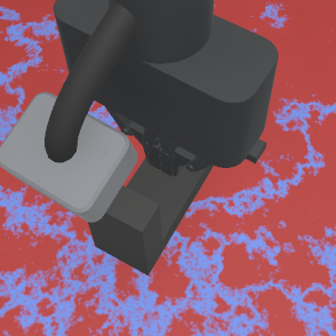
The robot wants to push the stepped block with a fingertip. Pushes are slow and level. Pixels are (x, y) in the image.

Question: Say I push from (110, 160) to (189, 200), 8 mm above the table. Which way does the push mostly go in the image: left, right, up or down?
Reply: right

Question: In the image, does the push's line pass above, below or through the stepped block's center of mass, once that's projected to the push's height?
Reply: Above it

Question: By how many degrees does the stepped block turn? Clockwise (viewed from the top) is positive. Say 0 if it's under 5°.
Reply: 61
